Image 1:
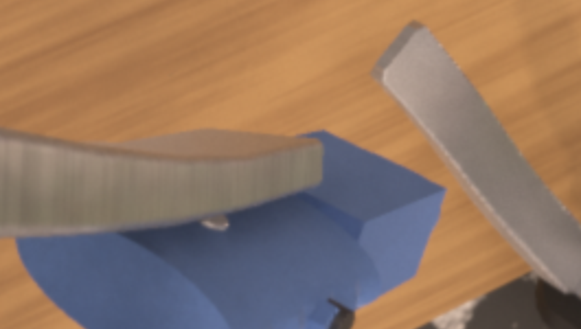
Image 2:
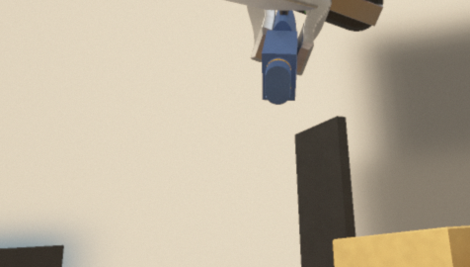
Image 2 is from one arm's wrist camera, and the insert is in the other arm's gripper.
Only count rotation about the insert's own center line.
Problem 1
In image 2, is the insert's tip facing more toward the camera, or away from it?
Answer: toward
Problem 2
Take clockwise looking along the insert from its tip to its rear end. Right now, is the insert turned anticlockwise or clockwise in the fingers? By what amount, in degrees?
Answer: anticlockwise, 18.5 deg
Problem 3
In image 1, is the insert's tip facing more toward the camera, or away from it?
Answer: away
